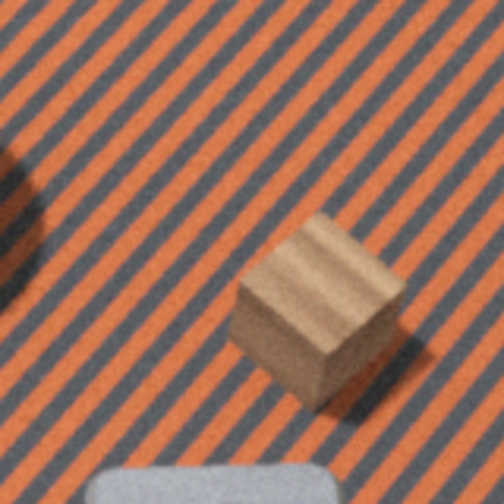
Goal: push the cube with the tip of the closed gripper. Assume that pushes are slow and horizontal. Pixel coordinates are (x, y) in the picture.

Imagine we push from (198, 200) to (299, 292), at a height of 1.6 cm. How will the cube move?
It slides along with almost no turn.
